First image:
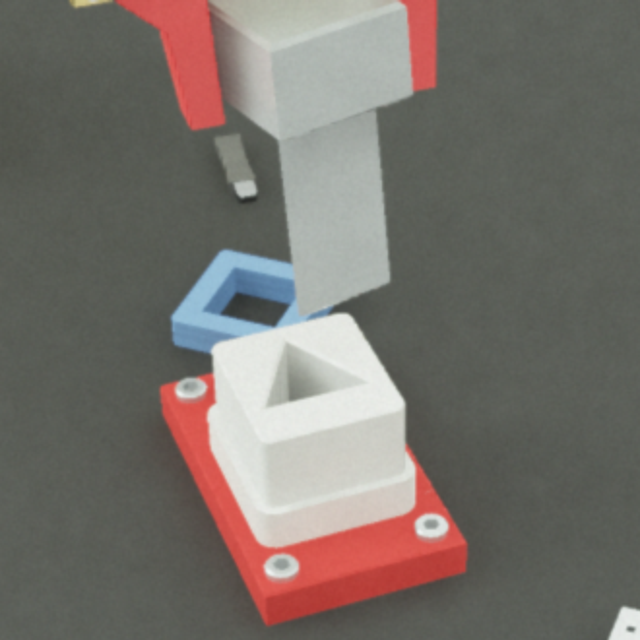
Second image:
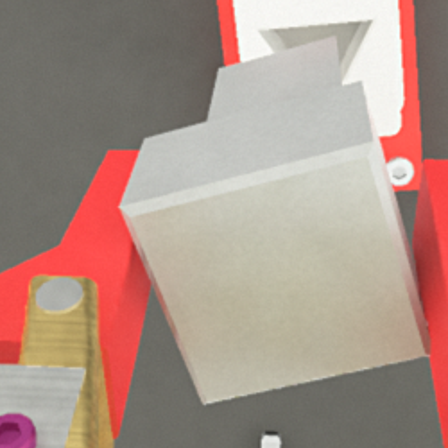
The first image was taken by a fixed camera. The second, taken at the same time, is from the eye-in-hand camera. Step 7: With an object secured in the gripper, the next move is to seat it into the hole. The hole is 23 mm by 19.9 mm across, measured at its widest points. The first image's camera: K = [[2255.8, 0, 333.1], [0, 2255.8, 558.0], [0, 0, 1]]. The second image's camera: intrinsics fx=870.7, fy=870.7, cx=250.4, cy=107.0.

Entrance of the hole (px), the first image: [306, 374]
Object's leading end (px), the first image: [329, 290]
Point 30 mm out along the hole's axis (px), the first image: [301, 254]
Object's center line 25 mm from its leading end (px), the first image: [317, 178]
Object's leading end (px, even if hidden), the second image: [286, 81]
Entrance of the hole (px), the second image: [317, 58]
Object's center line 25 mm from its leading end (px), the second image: [285, 143]
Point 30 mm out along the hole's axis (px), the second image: [315, 102]
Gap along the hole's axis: 21 mm
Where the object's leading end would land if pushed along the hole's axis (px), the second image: [291, 53]
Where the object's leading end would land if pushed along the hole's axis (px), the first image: [332, 373]
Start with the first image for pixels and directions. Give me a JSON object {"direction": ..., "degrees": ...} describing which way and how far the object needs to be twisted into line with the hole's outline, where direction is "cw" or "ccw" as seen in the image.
{"direction": "cw", "degrees": 11}
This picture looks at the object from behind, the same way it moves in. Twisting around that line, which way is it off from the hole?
Counterclockwise.
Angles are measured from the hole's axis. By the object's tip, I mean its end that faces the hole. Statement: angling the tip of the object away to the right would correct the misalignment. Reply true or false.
false
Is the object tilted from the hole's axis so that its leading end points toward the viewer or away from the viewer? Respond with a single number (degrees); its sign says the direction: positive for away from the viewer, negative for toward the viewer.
-5
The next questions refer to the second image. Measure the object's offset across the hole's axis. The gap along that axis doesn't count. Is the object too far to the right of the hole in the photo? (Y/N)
N
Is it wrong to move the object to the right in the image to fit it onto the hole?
No
